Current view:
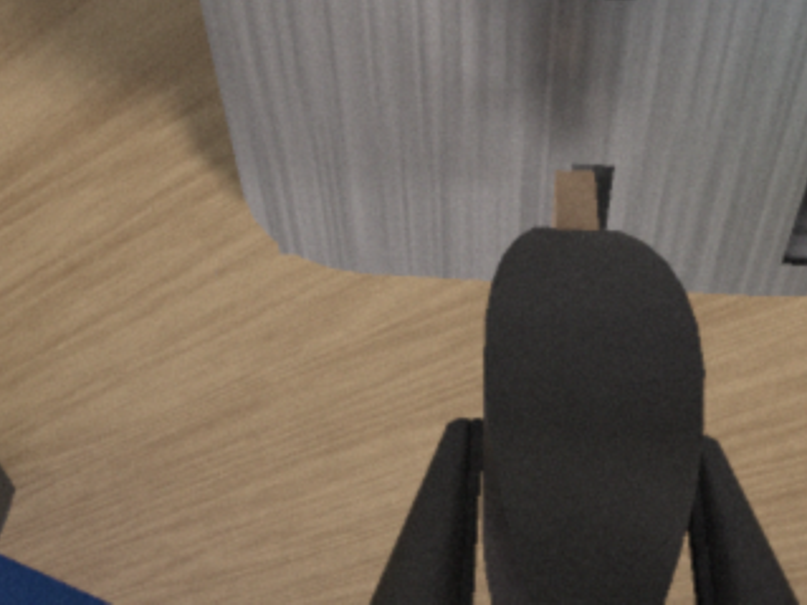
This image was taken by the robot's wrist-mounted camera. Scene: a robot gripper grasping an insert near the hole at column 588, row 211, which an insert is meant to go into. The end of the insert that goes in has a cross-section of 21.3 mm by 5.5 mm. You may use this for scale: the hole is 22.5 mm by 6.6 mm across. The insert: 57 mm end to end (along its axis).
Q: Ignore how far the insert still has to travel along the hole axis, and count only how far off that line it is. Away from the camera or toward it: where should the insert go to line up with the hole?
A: Away from it
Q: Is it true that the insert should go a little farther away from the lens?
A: Yes
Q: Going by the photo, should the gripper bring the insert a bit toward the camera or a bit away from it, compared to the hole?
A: A bit away from the camera, 13 mm.
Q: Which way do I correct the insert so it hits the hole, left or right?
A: right
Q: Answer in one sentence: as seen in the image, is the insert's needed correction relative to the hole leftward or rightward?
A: Its needed correction is rightward.
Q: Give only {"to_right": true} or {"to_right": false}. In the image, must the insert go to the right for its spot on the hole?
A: {"to_right": true}
